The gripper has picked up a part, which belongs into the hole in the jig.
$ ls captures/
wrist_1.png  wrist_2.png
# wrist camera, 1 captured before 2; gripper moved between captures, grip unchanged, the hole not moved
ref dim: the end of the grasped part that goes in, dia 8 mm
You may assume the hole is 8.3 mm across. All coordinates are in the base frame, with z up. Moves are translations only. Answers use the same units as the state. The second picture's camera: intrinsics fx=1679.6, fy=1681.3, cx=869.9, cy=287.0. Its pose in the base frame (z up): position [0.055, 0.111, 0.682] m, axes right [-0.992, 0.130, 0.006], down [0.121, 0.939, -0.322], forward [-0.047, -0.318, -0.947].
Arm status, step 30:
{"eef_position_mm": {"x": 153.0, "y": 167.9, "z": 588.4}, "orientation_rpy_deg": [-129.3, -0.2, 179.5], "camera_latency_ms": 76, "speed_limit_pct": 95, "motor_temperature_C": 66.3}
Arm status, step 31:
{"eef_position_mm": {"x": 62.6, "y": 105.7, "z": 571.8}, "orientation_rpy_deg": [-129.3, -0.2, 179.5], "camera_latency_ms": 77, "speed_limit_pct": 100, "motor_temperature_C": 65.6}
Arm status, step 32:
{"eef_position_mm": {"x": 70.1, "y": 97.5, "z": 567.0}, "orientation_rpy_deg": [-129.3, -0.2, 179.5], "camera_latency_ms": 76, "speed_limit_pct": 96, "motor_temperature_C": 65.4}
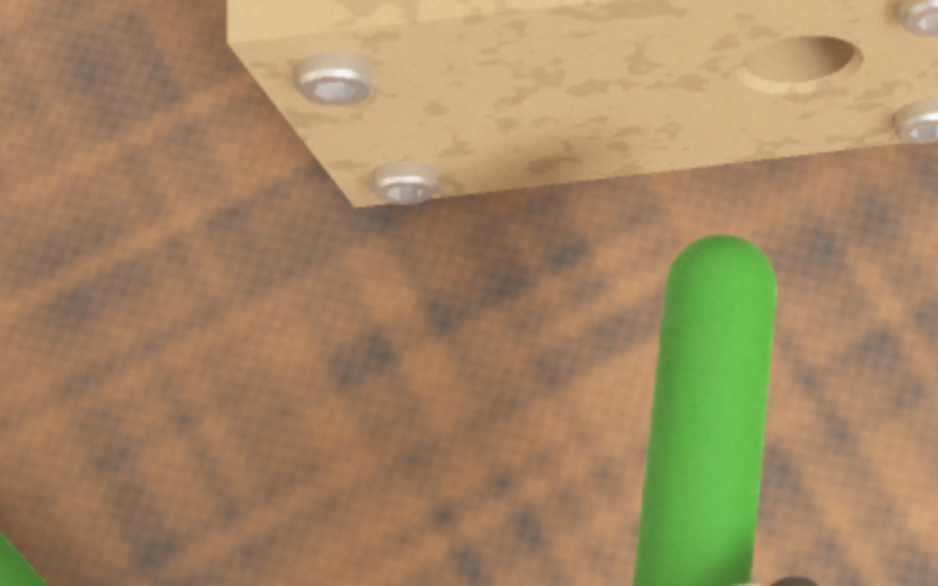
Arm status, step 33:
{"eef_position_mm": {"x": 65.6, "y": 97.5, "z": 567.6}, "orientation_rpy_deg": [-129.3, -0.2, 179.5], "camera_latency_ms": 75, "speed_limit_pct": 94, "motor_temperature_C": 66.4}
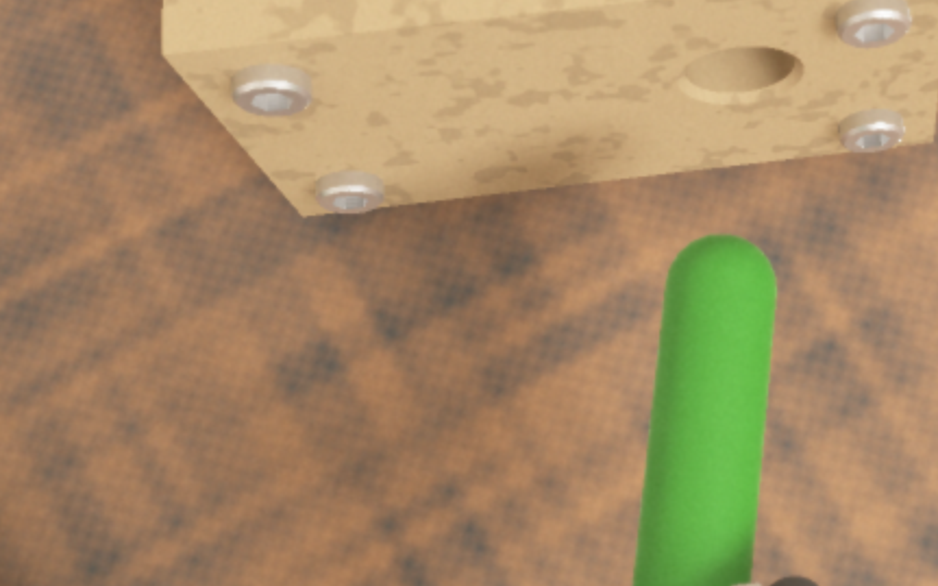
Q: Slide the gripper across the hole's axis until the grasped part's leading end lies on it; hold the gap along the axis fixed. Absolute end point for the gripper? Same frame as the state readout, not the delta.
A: {"x": 63.2, "y": 97.5, "z": 565.7}

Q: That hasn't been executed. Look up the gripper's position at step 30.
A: {"x": 153.0, "y": 167.9, "z": 588.4}

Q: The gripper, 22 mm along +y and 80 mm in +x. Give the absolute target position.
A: {"x": 145.6, "y": 119.5, "z": 567.6}
